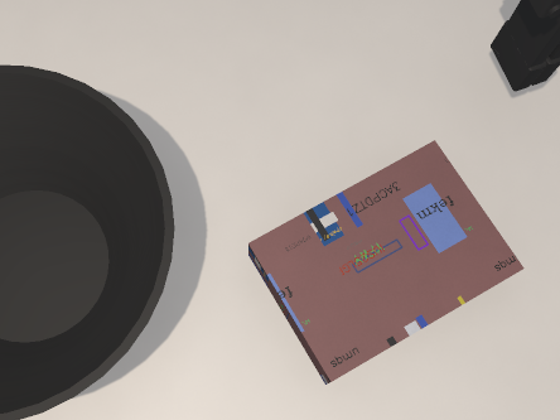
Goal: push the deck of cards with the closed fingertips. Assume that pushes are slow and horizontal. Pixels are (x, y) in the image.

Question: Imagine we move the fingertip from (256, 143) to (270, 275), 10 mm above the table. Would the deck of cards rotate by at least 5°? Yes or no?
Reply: Yes
